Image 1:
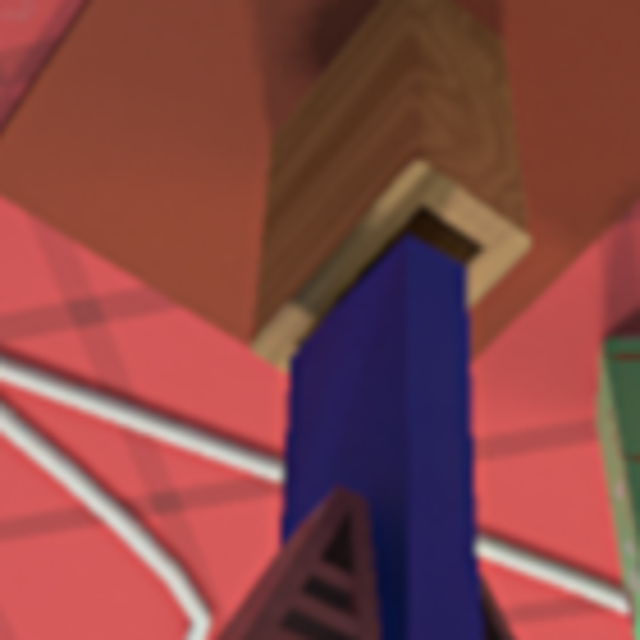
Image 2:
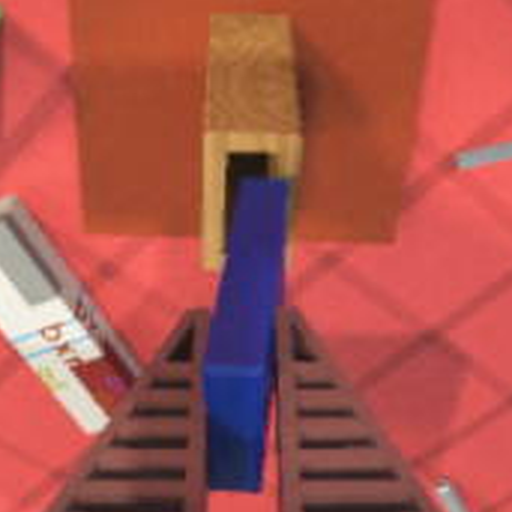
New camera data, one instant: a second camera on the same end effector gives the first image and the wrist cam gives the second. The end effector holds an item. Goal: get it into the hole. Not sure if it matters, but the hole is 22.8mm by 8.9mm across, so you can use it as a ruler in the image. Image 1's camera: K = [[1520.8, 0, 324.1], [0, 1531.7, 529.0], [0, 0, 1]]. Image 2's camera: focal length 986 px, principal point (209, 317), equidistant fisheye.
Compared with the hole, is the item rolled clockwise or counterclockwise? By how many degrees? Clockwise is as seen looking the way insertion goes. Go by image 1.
counterclockwise, 2.6°
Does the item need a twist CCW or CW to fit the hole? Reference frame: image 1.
It needs a 2.6° twist CW.
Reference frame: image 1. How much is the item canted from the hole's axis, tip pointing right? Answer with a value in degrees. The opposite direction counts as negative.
0.7
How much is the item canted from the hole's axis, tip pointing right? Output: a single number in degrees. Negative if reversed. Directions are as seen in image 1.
0.7
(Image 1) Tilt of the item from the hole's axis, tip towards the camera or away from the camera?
towards
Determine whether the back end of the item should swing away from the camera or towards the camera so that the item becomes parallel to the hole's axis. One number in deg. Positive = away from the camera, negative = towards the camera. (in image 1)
-10.5
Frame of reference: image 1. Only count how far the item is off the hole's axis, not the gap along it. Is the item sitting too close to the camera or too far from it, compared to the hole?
Too close
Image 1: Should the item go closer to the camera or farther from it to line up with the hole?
Farther
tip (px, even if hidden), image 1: (375, 307)
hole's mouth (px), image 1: (386, 297)
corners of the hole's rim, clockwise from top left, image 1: (421, 202), (486, 247), (355, 383), (292, 344)
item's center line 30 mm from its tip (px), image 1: (372, 541)
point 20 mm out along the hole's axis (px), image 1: (388, 414)
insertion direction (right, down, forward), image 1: [0.02, -0.69, 0.73]
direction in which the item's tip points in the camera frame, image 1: [0.03, -0.81, 0.59]
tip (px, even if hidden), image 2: (265, 232)
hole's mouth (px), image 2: (249, 205)
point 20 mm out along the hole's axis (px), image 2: (250, 281)
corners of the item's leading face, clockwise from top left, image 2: (248, 180), (283, 181), (280, 281), (247, 280)
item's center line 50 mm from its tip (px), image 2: (234, 423)
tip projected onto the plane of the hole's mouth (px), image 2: (264, 212)
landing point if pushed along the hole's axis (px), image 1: (375, 276)
